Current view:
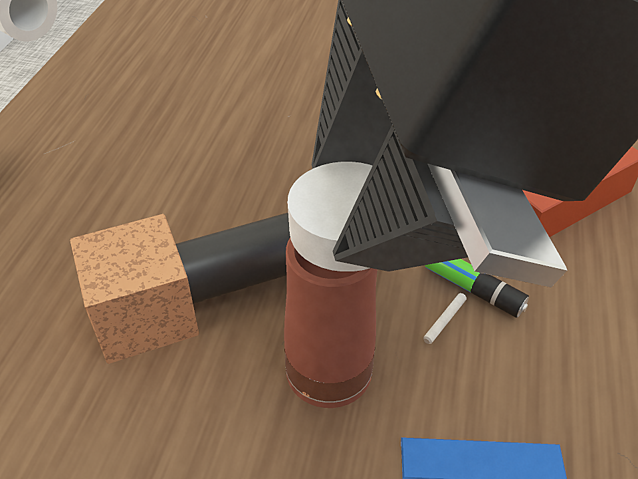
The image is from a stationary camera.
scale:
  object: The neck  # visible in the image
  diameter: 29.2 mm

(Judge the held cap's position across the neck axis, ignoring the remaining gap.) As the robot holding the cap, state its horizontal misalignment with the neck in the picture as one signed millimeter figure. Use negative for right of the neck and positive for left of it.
-4.2 mm

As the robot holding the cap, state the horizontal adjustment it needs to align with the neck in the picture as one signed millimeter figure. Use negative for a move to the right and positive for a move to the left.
+4.2 mm

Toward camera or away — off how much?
0.7 mm toward the camera.

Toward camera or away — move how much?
0.7 mm away from the camera.

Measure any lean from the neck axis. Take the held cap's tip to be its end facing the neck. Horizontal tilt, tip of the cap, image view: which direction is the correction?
Left
